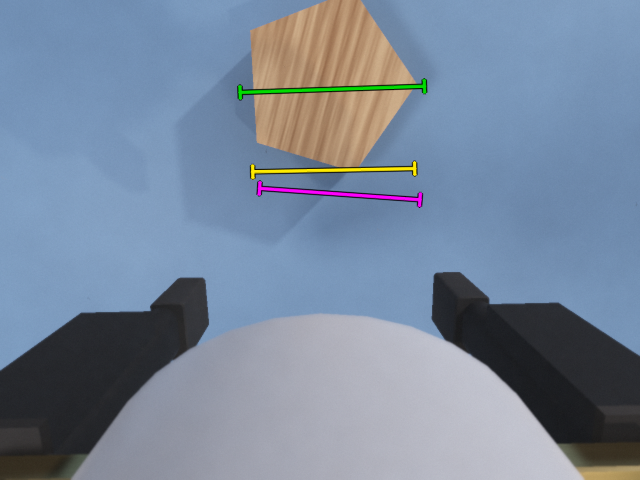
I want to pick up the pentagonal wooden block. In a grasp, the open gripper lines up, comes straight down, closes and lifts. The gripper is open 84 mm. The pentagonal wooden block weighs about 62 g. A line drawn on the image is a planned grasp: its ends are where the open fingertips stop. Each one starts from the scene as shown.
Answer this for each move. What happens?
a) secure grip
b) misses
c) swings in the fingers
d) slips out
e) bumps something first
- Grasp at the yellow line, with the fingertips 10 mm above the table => d
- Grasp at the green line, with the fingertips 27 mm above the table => b
